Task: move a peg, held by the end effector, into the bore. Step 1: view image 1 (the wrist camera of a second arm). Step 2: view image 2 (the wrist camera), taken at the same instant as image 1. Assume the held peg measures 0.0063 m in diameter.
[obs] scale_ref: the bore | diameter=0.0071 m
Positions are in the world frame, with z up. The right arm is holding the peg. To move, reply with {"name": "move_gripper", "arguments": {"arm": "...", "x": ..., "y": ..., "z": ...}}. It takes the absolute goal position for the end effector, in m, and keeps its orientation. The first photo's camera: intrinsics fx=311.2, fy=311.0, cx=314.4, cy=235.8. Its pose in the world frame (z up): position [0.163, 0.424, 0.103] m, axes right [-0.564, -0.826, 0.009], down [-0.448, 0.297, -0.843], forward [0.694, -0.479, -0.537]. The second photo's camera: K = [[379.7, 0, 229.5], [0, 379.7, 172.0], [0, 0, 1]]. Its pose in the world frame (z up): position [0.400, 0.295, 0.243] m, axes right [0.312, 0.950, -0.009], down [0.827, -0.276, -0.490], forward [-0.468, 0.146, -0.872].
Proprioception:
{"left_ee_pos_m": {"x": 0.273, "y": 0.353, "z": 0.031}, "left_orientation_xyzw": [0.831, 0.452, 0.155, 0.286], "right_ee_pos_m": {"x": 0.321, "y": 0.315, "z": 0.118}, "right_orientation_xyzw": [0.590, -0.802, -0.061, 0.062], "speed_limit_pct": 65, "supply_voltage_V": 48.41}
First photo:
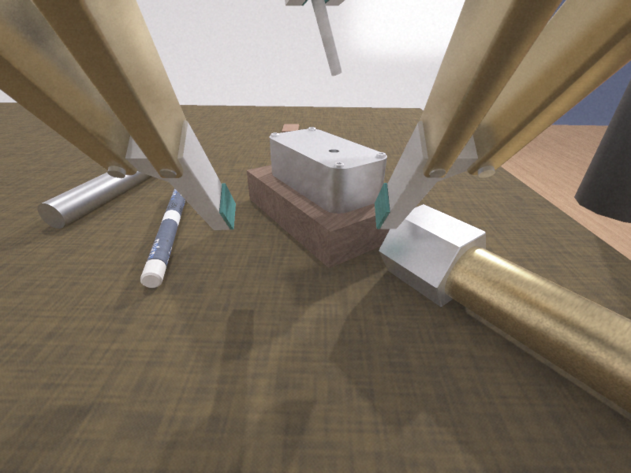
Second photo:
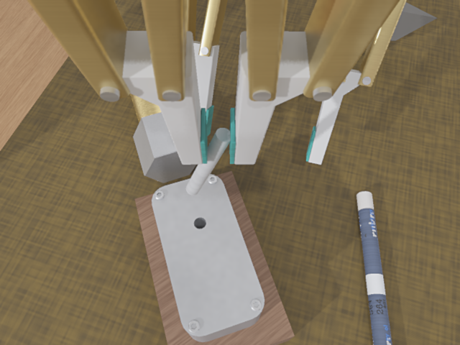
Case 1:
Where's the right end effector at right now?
{"x": 0.321, "y": 0.315, "z": 0.118}
